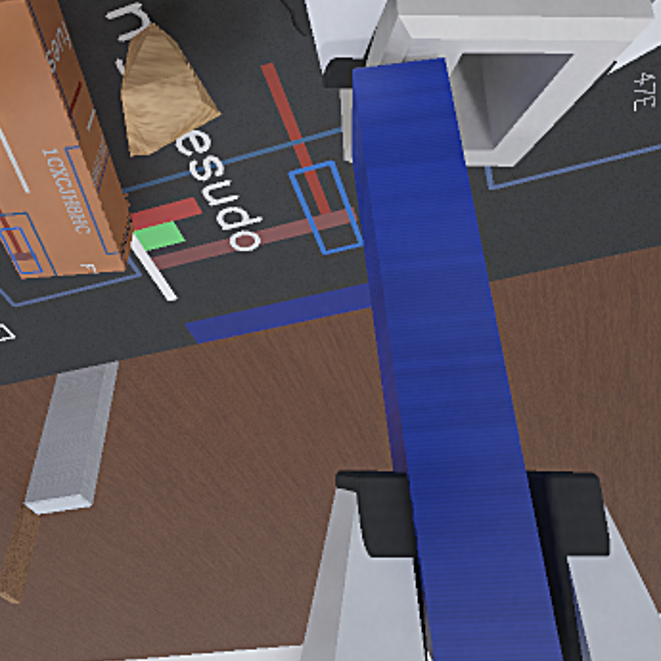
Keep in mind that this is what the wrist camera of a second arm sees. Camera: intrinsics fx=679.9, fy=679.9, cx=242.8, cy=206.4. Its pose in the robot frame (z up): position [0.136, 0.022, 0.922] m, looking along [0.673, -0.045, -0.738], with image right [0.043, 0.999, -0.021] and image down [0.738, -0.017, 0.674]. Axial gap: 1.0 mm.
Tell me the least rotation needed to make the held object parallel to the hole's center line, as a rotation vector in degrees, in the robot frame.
[3, 0, -2]

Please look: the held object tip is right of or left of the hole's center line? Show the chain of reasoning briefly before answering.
Tip at [391, 109], hole at [480, 107]
Gap along the axis ≈ 1.0 mm
Pushed straight in, it lands at [391, 103]
Its miss has a component of 87.9 px left
Scale that way ≈ 7.62 px/mm
Offset = 87.9 / 7.62 = 11.5 mm
Final answer: Left

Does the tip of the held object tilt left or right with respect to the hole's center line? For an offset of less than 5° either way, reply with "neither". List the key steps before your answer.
Tip at [391, 109]
50 mm back along its center line: [455, 512]
If it were straight, that would be at [427, 513]
The difference has a component of 27.9 px right
At about 9.45 px/mm, that's 27.9 / 9.45 = 3.0 mm
Its rear end leans asin(3.0 / 50) = 3° that way, so its tip points left
Final answer: neither

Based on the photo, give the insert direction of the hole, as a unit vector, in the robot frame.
[-0.45, 0.00, -0.89]

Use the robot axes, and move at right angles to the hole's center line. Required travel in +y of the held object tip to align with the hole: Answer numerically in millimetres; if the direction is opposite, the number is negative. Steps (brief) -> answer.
Move right ≈ 11.5 mm, along [-0.23, 0.97, 0.12]
Move away from the camera ≈ 5.1 mm, along [0.86, 0.26, -0.44]
y: 11.5 × 0.97 + 5.1 × 0.26 = 12.5 mm
Final answer: 12.5

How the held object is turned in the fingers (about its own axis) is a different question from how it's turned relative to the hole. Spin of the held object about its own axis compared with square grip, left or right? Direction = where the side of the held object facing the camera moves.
Left

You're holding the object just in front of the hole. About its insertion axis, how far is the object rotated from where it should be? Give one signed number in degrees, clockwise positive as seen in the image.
-9°

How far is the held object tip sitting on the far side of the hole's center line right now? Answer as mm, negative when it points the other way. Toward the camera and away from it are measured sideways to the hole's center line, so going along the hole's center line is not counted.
-5.1

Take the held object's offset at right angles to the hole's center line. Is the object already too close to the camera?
Yes

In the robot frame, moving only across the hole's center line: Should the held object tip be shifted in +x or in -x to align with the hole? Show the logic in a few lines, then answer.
Move right ≈ 11.5 mm, along [-0.23, 0.97, 0.12]
Move away from the camera ≈ 5.1 mm, along [0.86, 0.26, -0.44]
x: 11.5 × -0.23 + 5.1 × 0.86 = 1.7 mm
Final answer: +x

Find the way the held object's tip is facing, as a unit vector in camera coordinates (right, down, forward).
[-0.06, -0.93, 0.35]

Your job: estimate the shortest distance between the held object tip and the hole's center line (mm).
12.6 mm

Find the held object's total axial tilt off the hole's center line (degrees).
4°
